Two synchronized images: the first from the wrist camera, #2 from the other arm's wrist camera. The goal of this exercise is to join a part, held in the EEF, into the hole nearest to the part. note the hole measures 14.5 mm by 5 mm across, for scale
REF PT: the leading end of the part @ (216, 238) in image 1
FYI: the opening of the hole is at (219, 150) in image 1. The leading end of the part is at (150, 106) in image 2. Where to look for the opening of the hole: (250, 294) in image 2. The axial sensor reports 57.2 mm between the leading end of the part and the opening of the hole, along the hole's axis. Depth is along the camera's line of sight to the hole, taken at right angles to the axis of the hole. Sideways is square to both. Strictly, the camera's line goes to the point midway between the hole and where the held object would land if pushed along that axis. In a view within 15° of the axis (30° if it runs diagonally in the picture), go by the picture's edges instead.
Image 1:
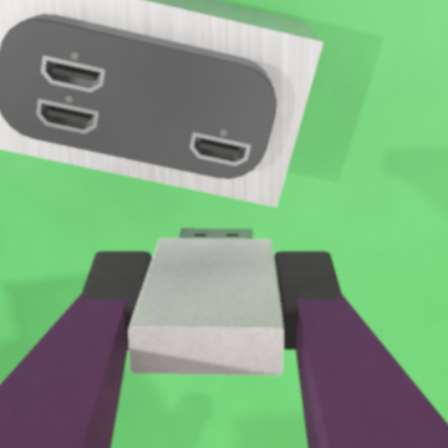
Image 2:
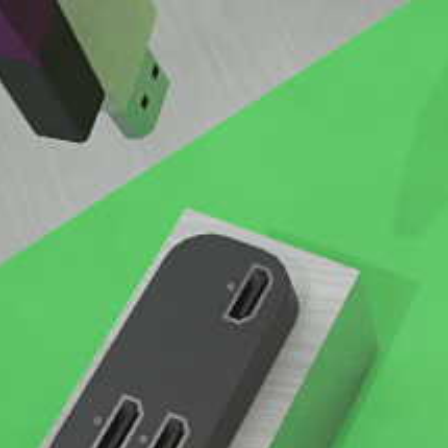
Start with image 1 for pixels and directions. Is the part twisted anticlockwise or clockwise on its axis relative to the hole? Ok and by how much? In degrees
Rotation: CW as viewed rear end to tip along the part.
13° anticlockwise
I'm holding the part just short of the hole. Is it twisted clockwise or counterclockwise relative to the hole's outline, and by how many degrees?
Counterclockwise, 13 degrees.
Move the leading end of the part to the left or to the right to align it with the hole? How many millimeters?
0.1 mm left
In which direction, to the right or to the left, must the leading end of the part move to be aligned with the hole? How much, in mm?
0.1 mm left
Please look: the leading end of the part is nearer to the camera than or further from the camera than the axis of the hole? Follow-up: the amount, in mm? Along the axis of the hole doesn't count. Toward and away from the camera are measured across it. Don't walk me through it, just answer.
0.8 mm nearer
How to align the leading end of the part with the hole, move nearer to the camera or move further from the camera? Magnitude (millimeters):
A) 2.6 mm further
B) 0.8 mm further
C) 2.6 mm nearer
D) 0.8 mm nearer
B
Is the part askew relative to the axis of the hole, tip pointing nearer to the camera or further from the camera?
Further
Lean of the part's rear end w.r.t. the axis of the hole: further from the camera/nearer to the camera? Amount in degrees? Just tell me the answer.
6° nearer
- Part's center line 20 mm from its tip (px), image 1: (212, 280)
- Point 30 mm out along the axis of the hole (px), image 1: (218, 190)
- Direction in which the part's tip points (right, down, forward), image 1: [0.02, -0.31, 0.95]
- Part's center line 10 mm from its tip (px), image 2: (118, 56)
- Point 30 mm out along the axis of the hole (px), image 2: (208, 213)
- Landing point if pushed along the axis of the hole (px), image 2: (247, 293)
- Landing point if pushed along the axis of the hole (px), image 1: (219, 147)
